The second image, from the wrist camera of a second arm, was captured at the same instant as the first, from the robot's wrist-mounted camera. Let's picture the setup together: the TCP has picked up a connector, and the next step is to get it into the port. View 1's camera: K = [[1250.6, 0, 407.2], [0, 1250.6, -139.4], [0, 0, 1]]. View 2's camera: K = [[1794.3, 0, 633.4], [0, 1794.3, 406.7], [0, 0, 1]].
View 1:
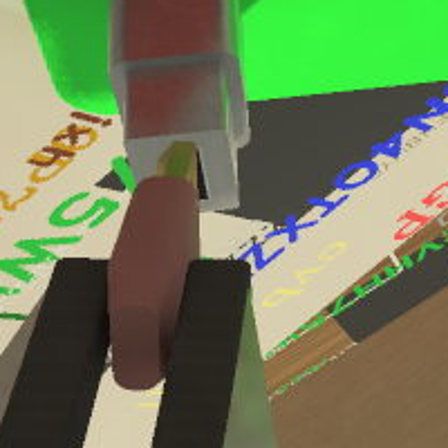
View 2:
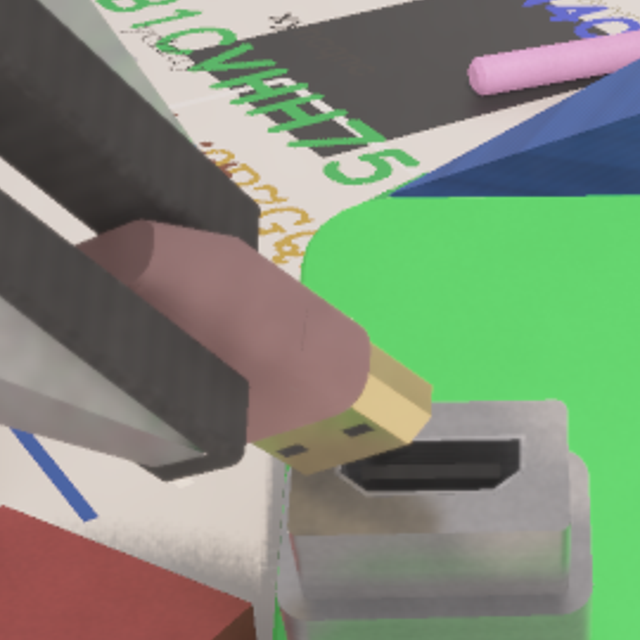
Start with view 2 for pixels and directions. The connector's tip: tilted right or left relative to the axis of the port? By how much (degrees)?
right, 32 degrees
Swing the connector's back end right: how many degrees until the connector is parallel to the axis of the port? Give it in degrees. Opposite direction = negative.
32
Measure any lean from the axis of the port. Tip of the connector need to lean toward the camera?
Yes
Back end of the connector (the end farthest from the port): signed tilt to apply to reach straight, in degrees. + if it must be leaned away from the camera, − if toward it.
3°
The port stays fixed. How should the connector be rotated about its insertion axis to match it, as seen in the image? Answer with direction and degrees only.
counterclockwise 2 degrees
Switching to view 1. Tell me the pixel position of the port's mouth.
[184, 176]
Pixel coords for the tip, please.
[179, 190]
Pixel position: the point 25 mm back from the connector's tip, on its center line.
[142, 322]
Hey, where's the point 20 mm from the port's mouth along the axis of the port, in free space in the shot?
[188, 328]
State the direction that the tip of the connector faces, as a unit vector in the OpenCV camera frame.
[-0.02, -0.31, 0.95]
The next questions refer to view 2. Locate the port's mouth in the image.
[430, 465]
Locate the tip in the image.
[359, 435]
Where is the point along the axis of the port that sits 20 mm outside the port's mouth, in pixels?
[416, 310]
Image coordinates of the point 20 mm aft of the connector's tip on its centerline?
[187, 326]
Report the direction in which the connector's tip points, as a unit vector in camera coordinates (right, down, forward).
[0.48, 0.39, 0.79]
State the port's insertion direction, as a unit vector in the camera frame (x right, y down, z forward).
[-0.04, 0.58, 0.81]
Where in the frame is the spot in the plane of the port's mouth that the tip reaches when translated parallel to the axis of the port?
[364, 468]
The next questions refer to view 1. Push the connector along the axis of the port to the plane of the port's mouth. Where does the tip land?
[179, 156]
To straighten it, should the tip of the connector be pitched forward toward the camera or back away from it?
The tip should be pitched forward toward the camera.
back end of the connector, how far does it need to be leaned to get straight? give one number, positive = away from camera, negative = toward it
+31°
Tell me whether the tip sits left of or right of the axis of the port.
left
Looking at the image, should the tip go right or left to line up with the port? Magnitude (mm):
right, 1 mm
